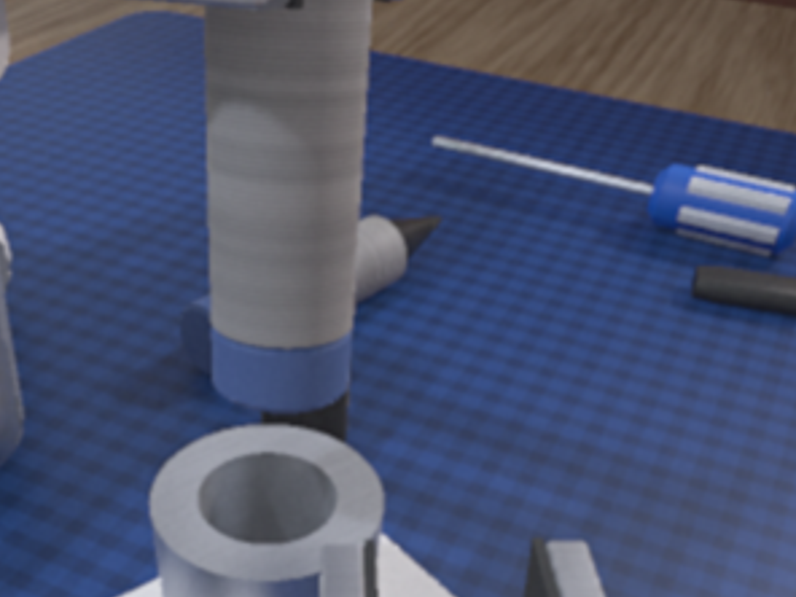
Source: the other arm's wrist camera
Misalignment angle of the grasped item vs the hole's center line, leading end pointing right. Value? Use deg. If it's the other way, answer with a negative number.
-1
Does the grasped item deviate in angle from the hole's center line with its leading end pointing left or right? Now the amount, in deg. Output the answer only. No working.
left, 1°
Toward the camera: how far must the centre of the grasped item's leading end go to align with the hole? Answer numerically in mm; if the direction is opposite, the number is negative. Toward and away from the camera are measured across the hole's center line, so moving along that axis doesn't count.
-1
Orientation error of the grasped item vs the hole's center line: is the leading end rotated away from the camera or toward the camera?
toward
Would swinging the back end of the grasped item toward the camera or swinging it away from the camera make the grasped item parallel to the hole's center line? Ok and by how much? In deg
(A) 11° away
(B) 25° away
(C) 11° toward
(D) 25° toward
C
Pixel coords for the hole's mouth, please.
[267, 496]
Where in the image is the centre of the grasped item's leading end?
[280, 386]
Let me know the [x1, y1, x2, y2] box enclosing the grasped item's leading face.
[220, 363, 340, 412]
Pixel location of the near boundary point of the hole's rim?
[267, 545]
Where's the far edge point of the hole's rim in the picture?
[267, 452]
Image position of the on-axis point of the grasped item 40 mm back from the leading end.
[287, 48]
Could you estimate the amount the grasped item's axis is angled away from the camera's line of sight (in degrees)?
66°
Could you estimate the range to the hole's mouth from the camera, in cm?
14.0 cm
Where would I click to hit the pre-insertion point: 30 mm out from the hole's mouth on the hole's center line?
[264, 316]
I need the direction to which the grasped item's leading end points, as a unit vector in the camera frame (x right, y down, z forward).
[-0.04, 0.84, 0.54]
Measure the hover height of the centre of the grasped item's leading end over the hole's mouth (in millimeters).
20 mm
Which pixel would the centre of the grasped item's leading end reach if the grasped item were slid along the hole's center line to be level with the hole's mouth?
[281, 499]
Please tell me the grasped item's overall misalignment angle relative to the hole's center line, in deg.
11°
